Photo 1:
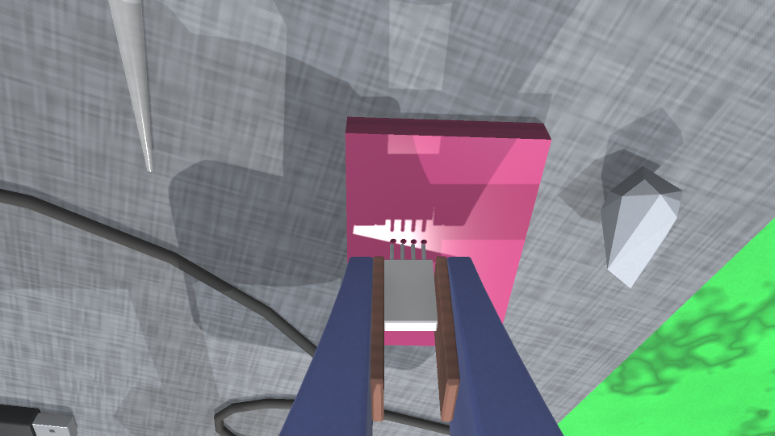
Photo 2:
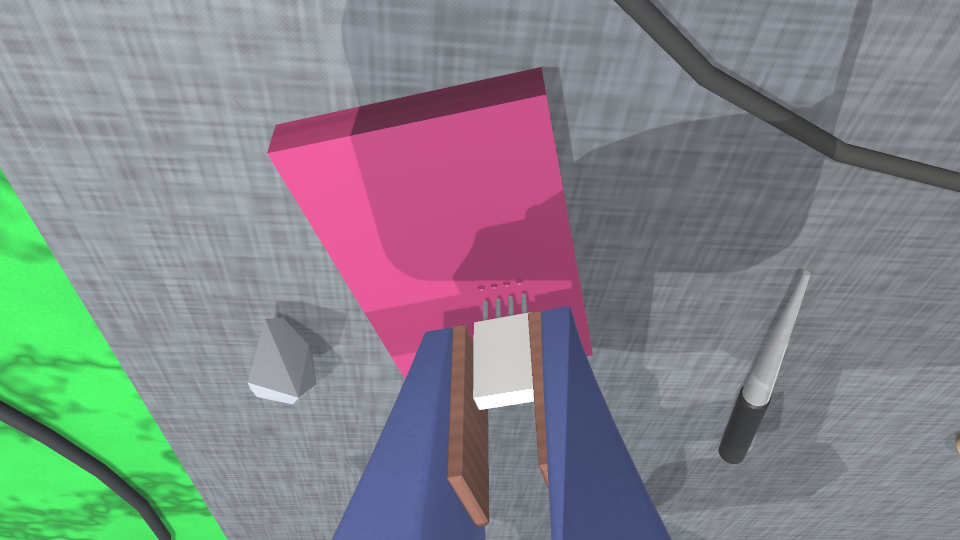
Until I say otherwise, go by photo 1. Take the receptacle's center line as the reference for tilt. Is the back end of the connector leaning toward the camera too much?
No
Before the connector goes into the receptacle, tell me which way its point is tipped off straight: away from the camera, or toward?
Toward
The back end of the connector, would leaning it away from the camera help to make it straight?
No
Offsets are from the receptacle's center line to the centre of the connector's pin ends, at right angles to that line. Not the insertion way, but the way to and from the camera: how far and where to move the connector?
1 mm farther from the camera
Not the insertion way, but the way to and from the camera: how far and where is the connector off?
1 mm too close to the camera
